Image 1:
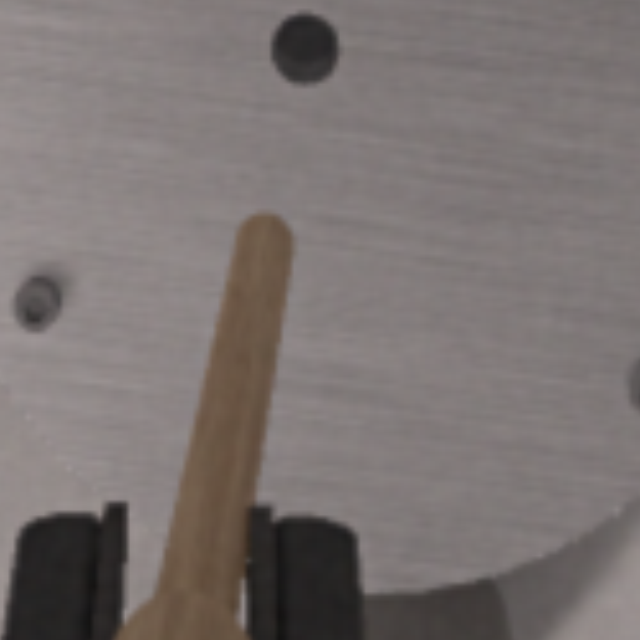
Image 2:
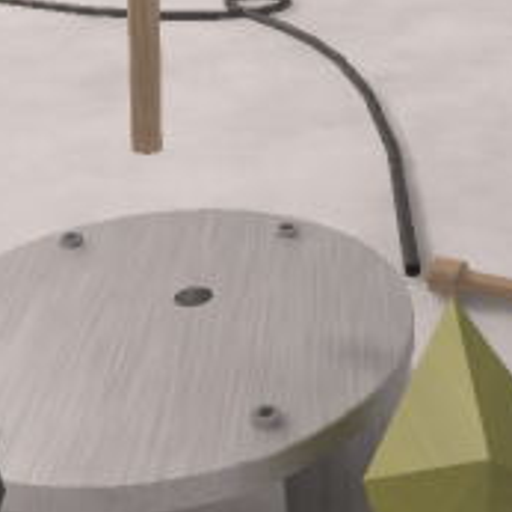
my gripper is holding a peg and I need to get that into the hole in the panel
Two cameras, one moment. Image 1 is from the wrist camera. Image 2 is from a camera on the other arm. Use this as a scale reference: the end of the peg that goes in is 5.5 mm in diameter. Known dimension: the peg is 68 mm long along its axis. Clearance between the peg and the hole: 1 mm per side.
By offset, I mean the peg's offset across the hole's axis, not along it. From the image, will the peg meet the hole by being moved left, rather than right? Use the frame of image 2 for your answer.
No
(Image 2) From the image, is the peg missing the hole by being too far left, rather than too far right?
Yes
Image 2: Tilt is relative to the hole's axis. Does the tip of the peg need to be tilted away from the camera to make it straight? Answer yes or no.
yes
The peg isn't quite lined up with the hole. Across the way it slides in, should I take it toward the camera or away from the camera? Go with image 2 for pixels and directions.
toward
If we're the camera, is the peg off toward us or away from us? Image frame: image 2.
away from us
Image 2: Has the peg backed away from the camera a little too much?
Yes
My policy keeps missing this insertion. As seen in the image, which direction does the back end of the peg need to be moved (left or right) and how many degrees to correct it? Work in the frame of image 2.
Left, 6.3 degrees
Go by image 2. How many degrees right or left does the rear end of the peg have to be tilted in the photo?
6.3° left.
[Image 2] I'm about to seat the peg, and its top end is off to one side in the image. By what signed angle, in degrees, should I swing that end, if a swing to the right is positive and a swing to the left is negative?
-6.3°
